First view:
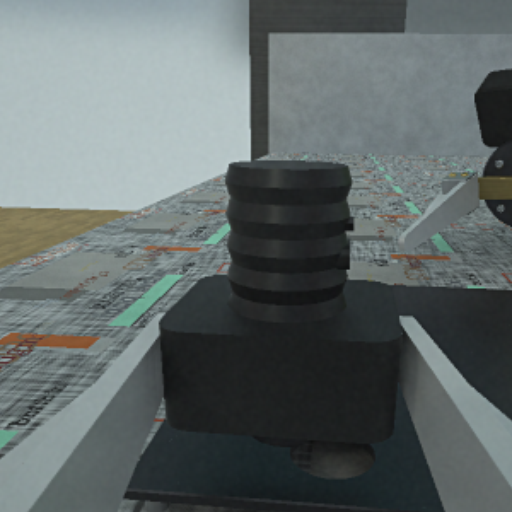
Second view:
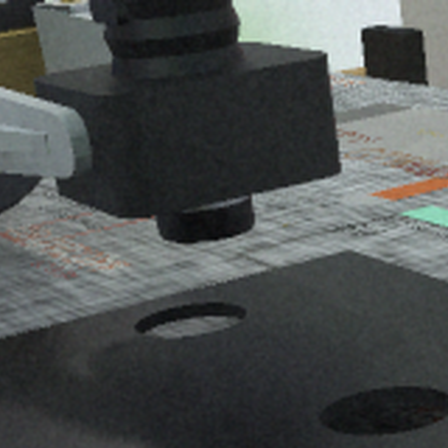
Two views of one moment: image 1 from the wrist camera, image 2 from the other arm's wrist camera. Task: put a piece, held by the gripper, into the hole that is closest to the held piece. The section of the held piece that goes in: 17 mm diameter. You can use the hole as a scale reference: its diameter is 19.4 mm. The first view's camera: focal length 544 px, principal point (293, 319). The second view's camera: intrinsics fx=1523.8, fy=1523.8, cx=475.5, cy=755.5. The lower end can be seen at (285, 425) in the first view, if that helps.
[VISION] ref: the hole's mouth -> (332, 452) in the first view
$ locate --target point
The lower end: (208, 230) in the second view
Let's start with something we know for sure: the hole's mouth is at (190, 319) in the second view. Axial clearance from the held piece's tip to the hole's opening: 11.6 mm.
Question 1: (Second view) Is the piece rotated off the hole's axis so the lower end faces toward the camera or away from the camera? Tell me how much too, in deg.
0°

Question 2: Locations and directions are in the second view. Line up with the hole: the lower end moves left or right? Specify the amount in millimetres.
Left, 5.6 mm

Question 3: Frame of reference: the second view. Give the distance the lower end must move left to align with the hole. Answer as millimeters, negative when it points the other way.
5.6

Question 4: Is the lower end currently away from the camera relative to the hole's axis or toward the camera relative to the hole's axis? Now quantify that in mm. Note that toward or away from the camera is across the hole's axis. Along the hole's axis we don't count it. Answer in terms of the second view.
Away, 11.7 mm

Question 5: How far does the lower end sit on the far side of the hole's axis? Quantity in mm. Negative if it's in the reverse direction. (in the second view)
11.7
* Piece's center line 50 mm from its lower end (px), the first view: (288, 175)
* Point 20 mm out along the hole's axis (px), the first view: (336, 373)
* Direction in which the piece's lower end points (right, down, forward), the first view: [-0.01, 0.94, 0.34]
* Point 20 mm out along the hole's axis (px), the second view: (168, 199)
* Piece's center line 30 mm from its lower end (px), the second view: (175, 44)
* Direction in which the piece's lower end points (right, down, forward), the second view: [0.09, 0.84, 0.54]
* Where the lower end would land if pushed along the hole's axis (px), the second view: (219, 297)
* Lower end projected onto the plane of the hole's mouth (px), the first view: (285, 472)

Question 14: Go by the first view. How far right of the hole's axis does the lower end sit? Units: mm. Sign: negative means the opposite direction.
-10.2

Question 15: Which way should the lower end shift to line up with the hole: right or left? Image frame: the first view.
Right
